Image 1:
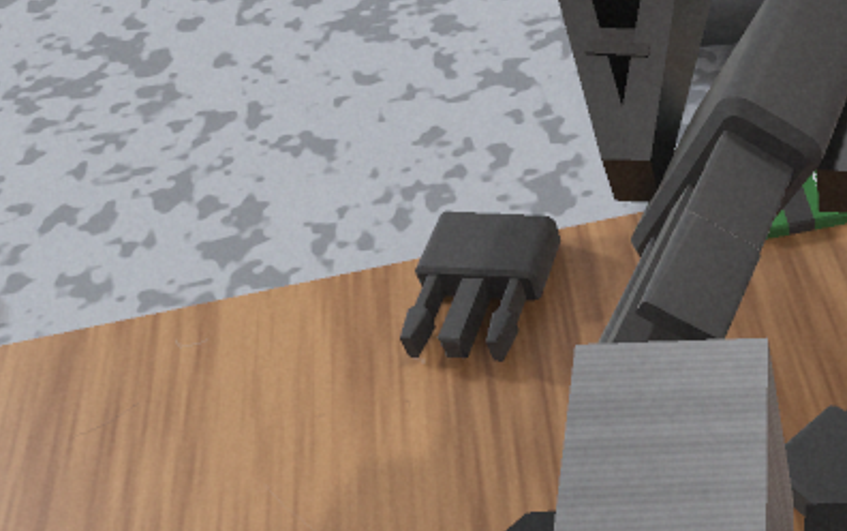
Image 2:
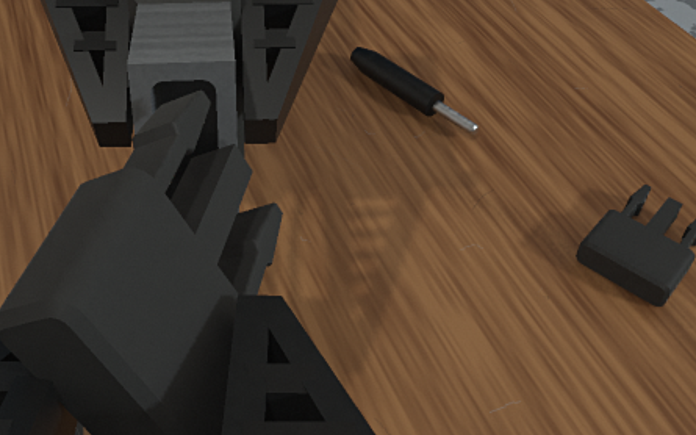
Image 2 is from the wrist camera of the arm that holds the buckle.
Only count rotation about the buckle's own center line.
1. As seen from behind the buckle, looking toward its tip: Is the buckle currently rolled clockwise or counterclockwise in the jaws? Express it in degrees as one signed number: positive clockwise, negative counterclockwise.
-29
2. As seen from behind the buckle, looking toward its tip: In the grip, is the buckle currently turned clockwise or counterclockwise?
counterclockwise
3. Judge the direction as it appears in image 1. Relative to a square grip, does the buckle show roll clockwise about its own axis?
yes
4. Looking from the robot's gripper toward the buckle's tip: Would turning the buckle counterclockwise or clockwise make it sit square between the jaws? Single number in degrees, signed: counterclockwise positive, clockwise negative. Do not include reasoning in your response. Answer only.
-29
